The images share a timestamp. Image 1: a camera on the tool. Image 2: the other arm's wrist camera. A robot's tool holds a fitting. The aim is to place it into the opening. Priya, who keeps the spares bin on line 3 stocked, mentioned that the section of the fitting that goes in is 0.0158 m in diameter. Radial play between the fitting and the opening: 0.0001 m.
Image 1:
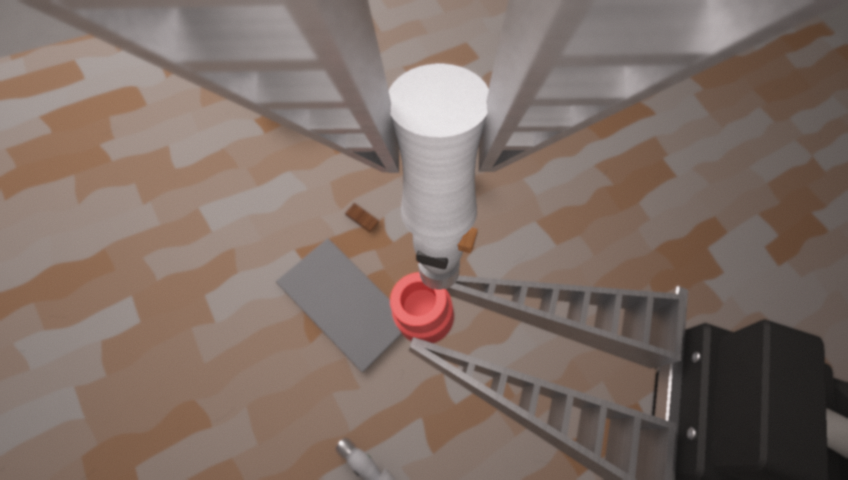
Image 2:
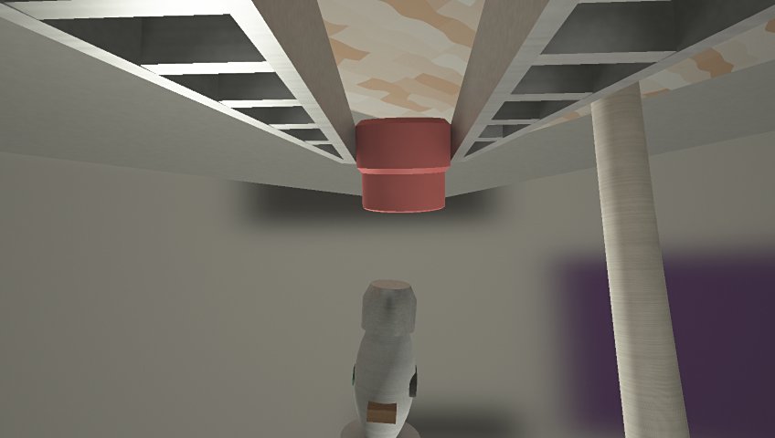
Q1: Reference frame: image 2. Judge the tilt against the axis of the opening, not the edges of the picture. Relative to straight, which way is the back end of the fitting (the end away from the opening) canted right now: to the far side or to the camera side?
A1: Camera side
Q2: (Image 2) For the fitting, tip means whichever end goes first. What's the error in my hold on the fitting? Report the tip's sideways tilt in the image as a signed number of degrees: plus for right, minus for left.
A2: 5°
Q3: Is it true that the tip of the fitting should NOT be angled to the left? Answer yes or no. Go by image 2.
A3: no
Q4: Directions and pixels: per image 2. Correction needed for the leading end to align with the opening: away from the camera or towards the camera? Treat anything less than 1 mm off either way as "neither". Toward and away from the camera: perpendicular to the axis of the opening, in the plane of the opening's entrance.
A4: away
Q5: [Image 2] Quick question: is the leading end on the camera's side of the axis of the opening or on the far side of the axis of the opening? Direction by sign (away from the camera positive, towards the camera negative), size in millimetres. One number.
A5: -10.9
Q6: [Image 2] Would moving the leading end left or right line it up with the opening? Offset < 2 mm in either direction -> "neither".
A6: right
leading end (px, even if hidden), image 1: (439, 276)
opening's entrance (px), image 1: (418, 298)
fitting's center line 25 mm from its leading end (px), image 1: (439, 244)
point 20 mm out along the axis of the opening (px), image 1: (410, 280)
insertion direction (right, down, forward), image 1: [0.14, 0.47, 0.87]
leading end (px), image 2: (390, 284)
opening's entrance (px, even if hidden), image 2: (403, 206)
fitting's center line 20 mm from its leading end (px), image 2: (386, 350)
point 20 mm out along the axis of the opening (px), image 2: (404, 269)
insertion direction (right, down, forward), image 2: [-0.02, -0.99, -0.17]
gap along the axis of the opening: 21.2 mm
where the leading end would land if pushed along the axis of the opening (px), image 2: (389, 212)
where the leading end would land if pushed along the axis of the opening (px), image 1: (444, 295)
